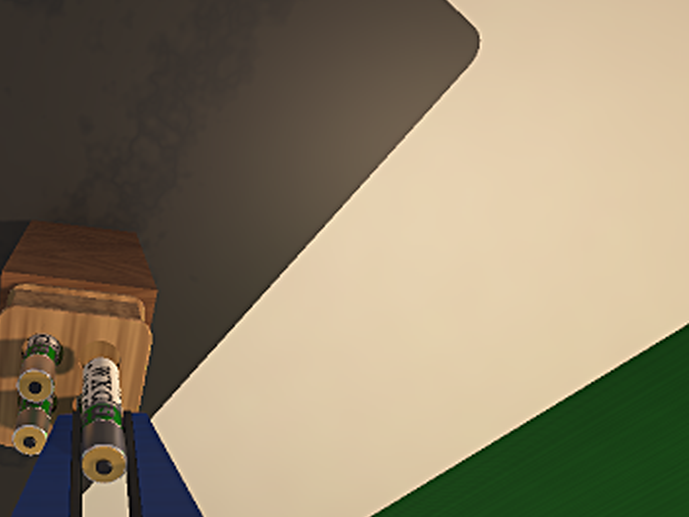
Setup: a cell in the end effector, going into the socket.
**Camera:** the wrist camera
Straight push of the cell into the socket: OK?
Yes. It's lined up and straight, so slide it straight in.
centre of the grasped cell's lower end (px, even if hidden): (100, 372)
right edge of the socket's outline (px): (120, 359)
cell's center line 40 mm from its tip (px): (103, 454)
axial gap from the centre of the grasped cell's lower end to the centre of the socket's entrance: 10.3 mm
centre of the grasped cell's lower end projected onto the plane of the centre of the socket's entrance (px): (100, 357)
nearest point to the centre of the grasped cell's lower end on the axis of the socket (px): (99, 374)
